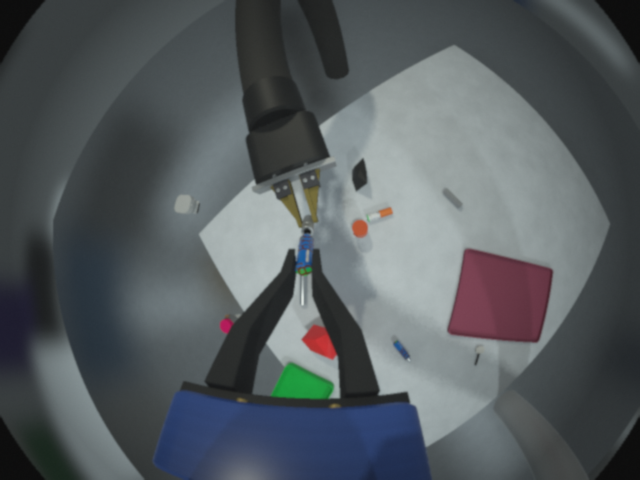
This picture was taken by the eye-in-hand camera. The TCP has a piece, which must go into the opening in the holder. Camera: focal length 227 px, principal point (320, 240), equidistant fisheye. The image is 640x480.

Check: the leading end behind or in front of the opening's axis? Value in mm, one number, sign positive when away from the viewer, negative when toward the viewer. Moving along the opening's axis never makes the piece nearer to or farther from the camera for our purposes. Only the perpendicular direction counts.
0.1
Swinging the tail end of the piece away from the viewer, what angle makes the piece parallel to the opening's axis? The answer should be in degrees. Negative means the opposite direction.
0
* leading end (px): (307, 236)
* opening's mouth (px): (307, 231)
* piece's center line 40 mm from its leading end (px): (304, 261)
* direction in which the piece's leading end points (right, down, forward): [0.00, -0.48, 0.88]
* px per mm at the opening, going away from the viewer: 0.9
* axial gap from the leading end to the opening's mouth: 9.7 mm
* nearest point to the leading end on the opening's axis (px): (306, 236)
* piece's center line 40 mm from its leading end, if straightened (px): (304, 261)
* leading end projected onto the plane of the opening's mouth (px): (307, 232)
